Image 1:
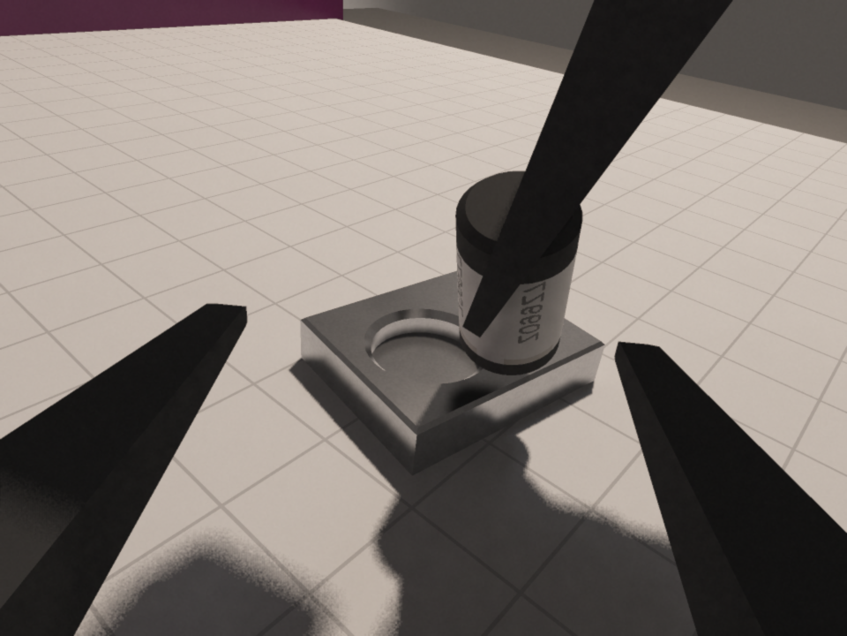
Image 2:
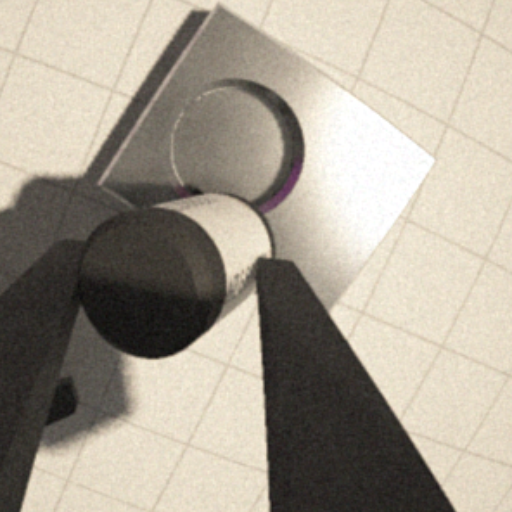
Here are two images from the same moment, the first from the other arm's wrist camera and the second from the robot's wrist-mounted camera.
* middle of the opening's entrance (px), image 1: (427, 343)
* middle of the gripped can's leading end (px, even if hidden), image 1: (509, 337)
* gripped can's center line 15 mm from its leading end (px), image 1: (511, 300)
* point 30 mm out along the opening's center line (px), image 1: (438, 245)
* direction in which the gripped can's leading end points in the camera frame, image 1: [0.07, 0.60, 0.80]
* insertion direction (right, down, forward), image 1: [-0.09, 0.84, 0.54]
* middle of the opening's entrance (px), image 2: (234, 150)
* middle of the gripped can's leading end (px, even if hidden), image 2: (224, 246)
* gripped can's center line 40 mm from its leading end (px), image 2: (149, 283)
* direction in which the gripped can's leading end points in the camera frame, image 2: [0.41, -0.15, 0.90]
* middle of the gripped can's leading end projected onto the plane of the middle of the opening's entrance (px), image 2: (222, 237)
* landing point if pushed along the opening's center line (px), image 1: (502, 369)
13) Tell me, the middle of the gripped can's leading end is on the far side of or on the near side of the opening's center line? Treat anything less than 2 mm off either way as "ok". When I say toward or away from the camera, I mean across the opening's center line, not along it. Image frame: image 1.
near side
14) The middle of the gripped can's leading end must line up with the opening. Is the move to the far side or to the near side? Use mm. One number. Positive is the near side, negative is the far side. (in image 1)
-6
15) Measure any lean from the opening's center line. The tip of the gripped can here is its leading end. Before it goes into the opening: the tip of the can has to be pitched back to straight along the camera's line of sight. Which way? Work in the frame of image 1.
Toward the lens
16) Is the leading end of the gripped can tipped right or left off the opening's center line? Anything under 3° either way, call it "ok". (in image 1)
right
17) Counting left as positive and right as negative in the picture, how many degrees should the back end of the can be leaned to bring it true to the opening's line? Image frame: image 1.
-6°
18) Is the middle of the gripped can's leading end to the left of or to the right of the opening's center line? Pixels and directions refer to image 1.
right
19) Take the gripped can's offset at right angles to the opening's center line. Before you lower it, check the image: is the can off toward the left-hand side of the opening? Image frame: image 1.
No
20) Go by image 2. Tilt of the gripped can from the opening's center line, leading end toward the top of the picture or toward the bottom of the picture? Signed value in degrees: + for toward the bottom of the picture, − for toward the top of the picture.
2
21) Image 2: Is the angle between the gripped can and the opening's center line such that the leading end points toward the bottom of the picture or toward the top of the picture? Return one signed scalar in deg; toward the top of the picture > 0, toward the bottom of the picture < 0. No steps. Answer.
-2
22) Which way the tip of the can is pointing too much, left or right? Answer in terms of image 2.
It points too much to the right.
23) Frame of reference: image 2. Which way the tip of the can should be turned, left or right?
It should be turned to the left.
